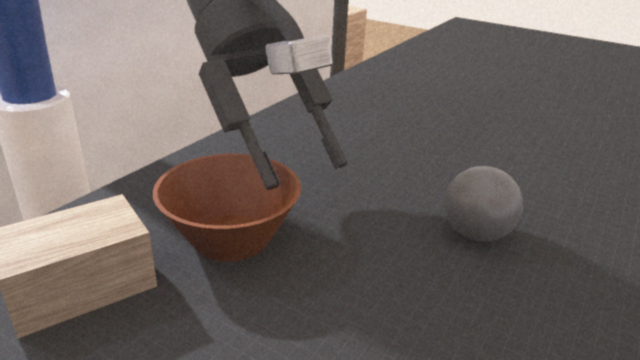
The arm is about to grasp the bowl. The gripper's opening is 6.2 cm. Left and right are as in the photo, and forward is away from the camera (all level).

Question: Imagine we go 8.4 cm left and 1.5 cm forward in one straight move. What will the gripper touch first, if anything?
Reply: The bowl
